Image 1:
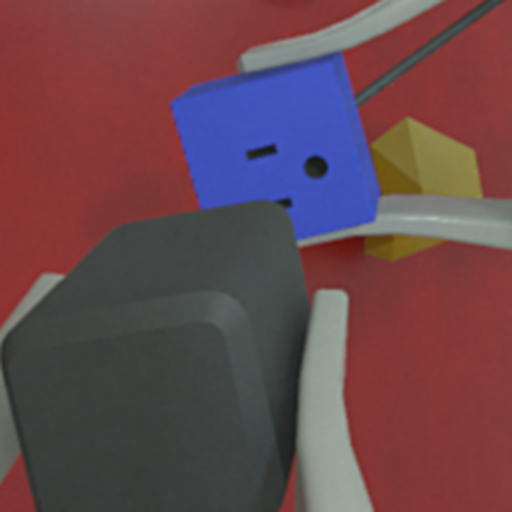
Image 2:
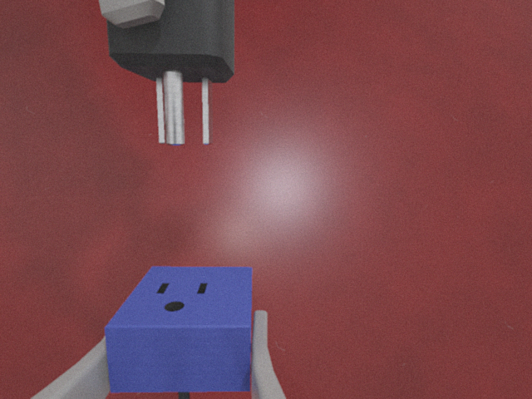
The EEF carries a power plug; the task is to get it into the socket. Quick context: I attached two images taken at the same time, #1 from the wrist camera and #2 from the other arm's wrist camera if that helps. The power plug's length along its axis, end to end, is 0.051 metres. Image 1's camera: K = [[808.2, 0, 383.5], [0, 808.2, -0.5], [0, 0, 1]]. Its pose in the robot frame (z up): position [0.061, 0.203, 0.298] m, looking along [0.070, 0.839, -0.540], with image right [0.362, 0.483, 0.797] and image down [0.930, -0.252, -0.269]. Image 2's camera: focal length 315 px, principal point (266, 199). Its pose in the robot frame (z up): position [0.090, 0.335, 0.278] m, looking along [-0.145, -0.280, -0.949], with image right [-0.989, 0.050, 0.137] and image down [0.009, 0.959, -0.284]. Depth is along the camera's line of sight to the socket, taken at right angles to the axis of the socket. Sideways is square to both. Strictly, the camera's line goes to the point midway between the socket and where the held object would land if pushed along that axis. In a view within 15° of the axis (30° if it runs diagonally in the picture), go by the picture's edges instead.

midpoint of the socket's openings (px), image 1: (290, 173)
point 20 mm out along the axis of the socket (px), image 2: (176, 234)
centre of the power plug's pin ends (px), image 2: (181, 144)
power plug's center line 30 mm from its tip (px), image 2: (178, 27)
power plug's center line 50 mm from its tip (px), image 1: (138, 430)
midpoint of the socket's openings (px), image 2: (179, 296)
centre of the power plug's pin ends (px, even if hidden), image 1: (242, 244)
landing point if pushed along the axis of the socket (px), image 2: (187, 296)
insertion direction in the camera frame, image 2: [-0.02, 0.98, 0.20]
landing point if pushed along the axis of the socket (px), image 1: (288, 163)
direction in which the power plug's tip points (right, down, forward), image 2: [-0.02, 0.98, 0.20]
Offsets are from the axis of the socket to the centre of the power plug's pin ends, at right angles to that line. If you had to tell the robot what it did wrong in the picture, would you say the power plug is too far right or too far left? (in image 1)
I'd say it's too far left.
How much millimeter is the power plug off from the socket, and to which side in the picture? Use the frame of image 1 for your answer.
2 mm to the left
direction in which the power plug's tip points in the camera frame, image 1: [0.05, -0.09, 0.99]
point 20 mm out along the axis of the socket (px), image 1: (274, 204)
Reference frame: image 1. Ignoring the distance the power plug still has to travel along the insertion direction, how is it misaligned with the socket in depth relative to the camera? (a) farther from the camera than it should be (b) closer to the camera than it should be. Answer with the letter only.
b
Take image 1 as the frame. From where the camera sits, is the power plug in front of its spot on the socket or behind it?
in front
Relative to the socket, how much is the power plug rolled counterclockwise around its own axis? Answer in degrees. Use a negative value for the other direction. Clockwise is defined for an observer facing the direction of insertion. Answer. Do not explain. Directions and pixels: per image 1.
-4
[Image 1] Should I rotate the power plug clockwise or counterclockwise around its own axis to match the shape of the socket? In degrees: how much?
counterclockwise, 4°
